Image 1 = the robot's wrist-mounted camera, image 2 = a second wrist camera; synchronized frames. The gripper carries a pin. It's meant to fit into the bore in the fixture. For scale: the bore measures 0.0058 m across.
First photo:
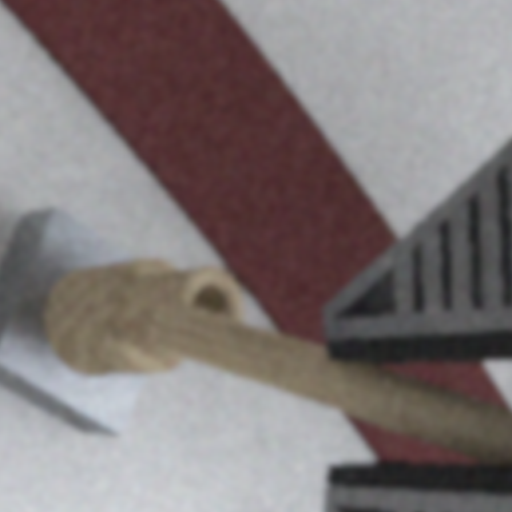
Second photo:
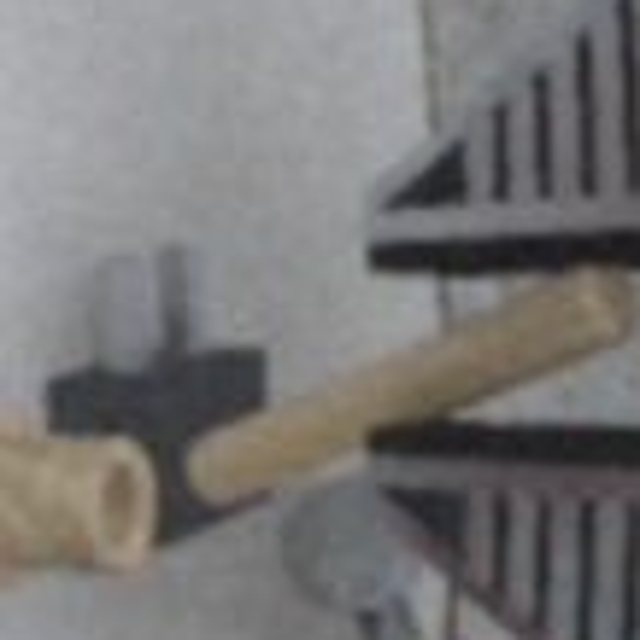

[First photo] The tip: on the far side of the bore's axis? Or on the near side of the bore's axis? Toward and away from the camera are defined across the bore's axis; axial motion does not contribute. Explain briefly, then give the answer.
The first photo: tip at (162, 323), bore at (214, 309)
The second photo: tip at (212, 472), bore at (125, 507)
Let g be the gap along the axis, d the offset away from the first photo's camera, and s the offset downward in the first photo
s ≈ 1.0 mm
In the first photo it looks -5.8 mm out along the axis: 0.67 g + 0.75 d = -5.8
In the second photo it looks 6.5 mm out along the axis: 0.87 g - 0.48 d - 0.1 s = 6.5
Solving: g = 2.2 mm, d = -9.7 mm
Answer: near side
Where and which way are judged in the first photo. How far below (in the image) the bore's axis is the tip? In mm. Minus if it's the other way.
1.0
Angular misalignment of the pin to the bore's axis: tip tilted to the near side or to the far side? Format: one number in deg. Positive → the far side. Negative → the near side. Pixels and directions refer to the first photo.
-22
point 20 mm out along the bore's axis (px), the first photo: (344, 296)
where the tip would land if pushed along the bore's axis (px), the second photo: (186, 471)
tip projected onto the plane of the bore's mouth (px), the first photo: (149, 325)
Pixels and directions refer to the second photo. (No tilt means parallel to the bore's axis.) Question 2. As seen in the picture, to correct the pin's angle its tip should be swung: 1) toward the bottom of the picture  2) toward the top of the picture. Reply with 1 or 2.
2
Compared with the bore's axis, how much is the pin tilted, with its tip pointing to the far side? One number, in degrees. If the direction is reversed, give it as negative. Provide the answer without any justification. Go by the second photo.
25
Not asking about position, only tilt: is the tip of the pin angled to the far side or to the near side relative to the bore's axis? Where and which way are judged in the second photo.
far side
